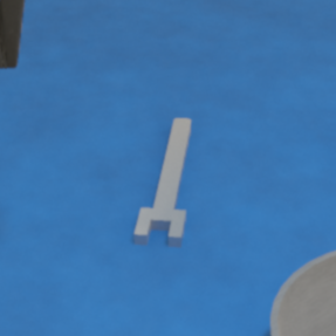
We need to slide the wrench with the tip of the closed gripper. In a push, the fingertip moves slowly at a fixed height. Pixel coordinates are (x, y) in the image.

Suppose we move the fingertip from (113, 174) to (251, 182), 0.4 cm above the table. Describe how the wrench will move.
It slides, and turns clockwise by about 40° (seen from above).
